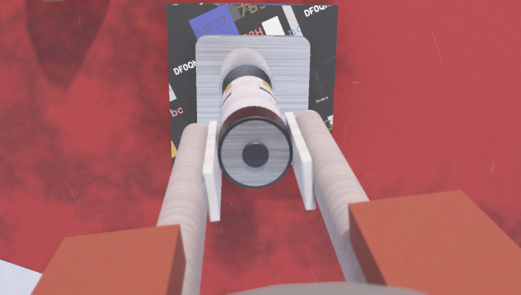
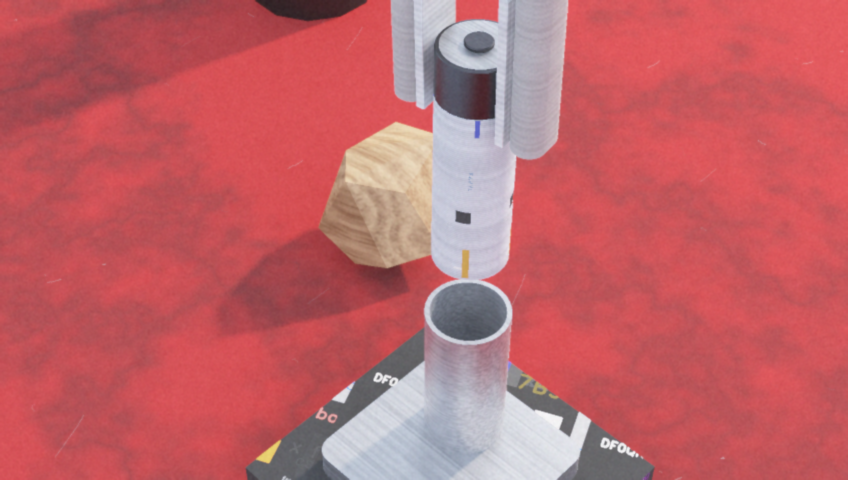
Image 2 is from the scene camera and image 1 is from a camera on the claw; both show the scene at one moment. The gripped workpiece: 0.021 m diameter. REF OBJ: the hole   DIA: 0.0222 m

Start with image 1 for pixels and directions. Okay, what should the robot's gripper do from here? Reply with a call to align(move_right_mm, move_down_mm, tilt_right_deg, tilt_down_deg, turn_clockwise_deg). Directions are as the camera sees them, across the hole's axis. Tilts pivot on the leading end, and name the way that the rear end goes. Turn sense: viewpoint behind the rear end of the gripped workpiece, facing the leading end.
align(0.0, -0.3, 0, 0, 0)
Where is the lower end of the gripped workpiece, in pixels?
(248, 101)
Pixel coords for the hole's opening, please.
(247, 89)
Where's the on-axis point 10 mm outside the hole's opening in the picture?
(247, 94)
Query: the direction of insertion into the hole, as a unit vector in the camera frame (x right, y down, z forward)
[-0.05, -0.29, 0.96]
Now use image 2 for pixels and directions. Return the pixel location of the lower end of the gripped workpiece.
(470, 252)
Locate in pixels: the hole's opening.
(468, 311)
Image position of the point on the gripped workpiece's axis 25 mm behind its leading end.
(472, 185)
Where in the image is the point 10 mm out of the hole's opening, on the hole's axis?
(469, 287)
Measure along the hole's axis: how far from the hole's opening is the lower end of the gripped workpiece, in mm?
24 mm
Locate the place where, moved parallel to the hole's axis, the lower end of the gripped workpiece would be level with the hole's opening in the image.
(467, 311)
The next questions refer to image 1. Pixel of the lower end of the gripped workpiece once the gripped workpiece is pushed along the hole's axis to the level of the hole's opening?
(247, 90)
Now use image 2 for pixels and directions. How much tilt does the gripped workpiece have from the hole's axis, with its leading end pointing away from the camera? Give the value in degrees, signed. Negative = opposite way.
0
